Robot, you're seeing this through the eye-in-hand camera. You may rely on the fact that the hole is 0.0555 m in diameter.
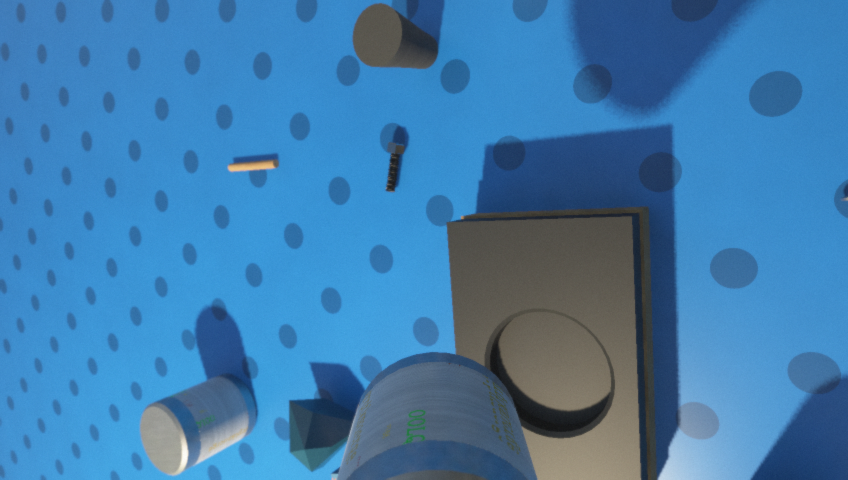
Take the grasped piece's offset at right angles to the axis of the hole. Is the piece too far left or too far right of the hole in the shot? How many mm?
Left, 8.0 mm
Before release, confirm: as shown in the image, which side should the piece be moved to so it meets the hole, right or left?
Right
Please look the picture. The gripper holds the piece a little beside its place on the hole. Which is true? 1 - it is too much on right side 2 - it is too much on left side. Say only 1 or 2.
2
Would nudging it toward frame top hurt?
Yes
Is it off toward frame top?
Yes
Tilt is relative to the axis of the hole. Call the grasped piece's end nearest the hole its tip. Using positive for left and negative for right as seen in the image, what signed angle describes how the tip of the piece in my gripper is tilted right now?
30°
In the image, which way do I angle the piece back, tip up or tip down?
Tip down
